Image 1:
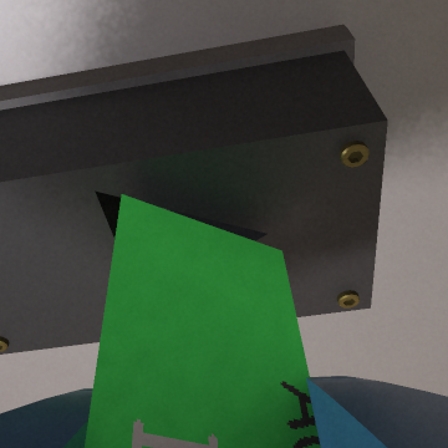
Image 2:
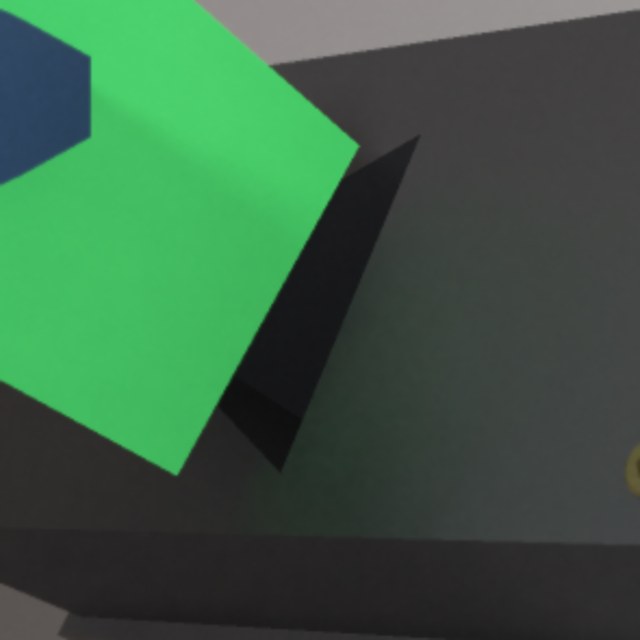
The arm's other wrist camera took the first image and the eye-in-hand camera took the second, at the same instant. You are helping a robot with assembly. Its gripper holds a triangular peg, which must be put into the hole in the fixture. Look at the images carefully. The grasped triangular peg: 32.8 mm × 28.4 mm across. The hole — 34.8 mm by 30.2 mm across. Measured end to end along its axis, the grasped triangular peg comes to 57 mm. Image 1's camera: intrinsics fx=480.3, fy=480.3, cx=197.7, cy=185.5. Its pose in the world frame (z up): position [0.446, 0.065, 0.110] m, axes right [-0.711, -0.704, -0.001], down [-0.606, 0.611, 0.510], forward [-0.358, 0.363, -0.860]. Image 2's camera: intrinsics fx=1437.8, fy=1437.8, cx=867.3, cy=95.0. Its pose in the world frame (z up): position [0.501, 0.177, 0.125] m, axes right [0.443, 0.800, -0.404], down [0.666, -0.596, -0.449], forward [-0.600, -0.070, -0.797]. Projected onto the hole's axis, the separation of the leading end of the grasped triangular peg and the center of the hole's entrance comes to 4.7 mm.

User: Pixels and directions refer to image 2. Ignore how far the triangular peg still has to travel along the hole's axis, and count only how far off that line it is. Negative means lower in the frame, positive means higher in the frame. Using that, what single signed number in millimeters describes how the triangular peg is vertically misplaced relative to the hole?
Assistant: -3.3 mm

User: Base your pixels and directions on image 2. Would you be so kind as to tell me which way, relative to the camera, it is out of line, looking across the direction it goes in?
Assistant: Away from the camera

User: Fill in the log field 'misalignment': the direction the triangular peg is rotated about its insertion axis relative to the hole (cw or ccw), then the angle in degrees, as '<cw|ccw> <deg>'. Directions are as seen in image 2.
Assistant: cw 7

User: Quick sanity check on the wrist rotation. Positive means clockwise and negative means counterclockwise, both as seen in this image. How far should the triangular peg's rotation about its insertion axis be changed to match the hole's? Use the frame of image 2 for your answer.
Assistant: -7°

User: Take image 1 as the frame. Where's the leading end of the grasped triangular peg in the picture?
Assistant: [183, 256]

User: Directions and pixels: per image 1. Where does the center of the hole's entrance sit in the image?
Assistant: [169, 247]

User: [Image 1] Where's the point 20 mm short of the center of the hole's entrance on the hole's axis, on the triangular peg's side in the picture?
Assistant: [166, 334]

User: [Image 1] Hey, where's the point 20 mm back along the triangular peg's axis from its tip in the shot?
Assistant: [184, 350]

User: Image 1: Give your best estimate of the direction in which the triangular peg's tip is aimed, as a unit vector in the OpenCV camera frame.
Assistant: [-0.03, -0.64, 0.77]

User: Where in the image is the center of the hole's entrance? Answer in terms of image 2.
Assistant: [274, 295]

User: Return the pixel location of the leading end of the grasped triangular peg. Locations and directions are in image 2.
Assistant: [203, 292]

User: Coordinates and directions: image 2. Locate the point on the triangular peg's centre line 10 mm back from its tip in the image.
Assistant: [120, 236]

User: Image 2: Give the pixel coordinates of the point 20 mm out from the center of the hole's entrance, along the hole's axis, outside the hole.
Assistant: [111, 179]

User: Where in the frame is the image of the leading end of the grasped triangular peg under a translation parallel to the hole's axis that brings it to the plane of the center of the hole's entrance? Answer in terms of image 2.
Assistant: [238, 317]

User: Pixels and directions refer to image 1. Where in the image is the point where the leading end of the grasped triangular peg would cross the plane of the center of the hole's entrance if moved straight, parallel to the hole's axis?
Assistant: [183, 238]

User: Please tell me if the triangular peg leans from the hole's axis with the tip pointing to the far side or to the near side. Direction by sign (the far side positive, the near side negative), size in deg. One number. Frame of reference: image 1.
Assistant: 0
